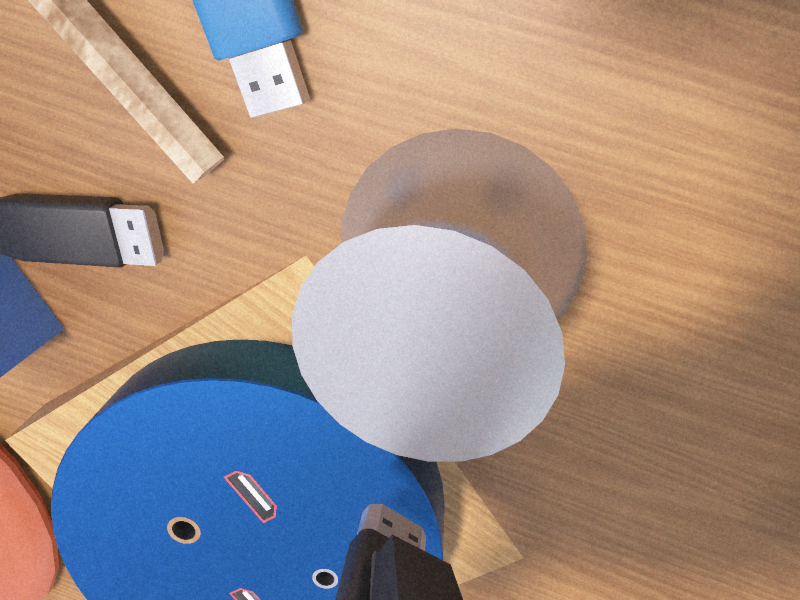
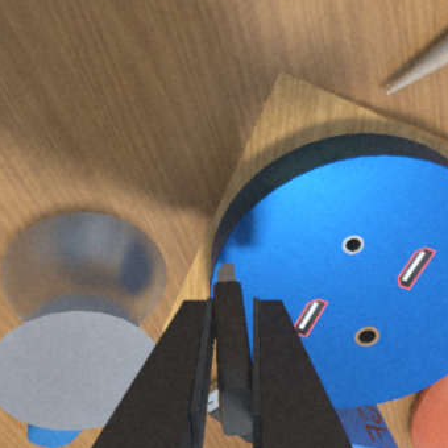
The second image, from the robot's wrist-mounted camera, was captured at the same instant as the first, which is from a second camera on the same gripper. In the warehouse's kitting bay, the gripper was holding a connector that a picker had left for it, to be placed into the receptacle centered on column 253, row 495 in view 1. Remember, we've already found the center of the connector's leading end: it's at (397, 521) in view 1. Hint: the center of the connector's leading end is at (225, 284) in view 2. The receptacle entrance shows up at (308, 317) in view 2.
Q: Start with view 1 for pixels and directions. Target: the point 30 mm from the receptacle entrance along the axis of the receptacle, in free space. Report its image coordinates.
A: (209, 598)

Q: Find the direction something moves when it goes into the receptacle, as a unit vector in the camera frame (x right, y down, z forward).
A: [0.08, -0.39, 0.92]

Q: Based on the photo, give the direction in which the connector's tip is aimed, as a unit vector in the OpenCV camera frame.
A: [0.12, -0.41, 0.90]

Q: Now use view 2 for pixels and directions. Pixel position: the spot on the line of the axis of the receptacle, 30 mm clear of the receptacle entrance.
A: (325, 387)

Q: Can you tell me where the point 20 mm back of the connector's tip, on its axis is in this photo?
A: (230, 334)

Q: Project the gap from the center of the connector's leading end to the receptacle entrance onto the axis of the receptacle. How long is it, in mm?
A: 15.6 mm

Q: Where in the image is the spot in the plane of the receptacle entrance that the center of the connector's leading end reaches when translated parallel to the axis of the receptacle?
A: (225, 254)

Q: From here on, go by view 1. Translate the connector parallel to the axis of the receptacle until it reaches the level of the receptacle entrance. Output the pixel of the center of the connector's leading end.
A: (402, 473)

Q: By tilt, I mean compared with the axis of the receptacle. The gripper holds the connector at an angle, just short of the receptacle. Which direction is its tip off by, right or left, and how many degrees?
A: Right, 2 degrees

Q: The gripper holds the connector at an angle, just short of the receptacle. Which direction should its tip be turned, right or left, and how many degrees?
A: Left, 2 degrees

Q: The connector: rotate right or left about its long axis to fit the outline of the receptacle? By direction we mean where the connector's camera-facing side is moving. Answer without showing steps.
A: right

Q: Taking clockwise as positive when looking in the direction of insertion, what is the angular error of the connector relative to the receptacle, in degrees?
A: -24°

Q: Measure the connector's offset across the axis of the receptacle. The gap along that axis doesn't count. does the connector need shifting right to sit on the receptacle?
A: no

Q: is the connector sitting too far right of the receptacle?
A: yes

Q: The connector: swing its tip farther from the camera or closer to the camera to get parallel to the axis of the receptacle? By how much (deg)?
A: 2° farther

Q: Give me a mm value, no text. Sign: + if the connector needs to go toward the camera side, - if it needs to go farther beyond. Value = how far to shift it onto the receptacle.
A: -17.5

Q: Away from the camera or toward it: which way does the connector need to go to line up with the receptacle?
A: away

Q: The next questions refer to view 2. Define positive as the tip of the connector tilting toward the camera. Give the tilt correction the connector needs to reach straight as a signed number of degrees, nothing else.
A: -2

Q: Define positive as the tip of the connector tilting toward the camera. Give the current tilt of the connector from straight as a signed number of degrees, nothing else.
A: 2
